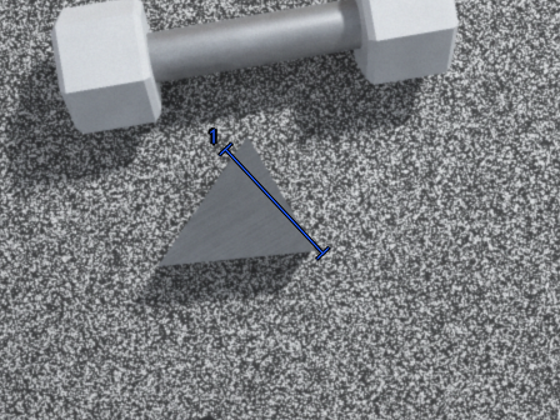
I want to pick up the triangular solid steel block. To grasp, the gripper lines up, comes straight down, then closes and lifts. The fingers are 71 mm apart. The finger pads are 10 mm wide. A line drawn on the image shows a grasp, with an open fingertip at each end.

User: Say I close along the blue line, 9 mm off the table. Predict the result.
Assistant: It's held firmly, and lifts cleanly.
